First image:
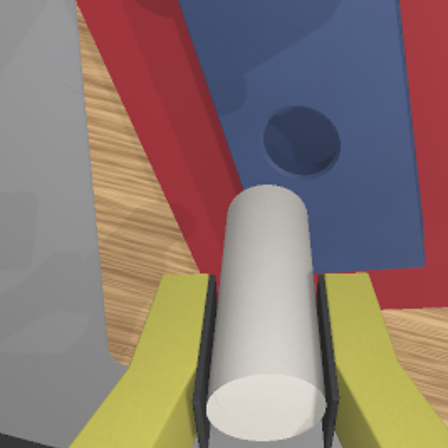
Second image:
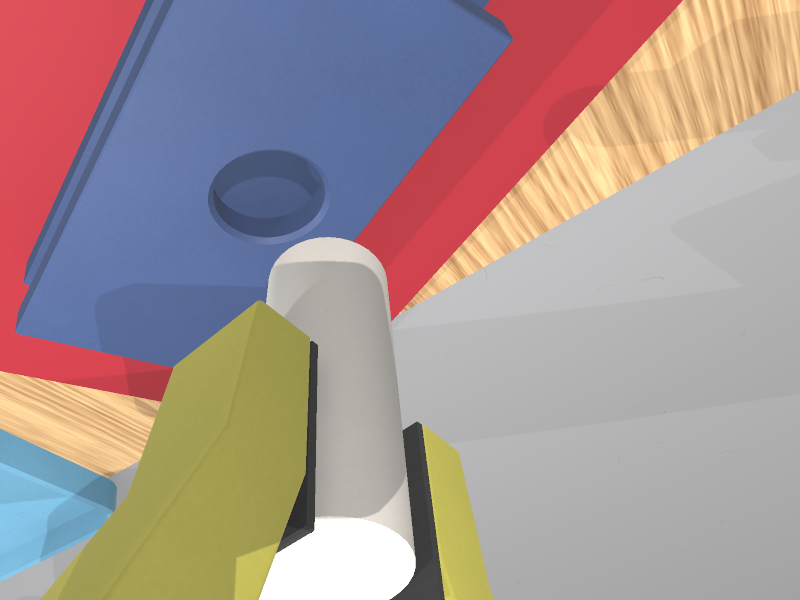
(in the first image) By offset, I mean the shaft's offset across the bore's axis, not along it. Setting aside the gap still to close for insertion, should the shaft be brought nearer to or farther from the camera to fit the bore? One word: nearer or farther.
nearer

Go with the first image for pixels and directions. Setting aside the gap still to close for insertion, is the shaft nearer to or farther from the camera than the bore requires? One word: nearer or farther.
farther

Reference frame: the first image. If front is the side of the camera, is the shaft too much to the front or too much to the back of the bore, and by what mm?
Too much to the back, 8.1 mm.

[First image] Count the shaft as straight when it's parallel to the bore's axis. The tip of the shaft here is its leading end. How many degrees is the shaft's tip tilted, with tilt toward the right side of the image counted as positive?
-12°

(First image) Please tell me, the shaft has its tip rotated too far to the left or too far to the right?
Too far to the left.

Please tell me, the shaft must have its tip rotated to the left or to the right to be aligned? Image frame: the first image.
To the right.

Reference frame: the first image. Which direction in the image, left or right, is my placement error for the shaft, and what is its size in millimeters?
Left, 1.3 mm
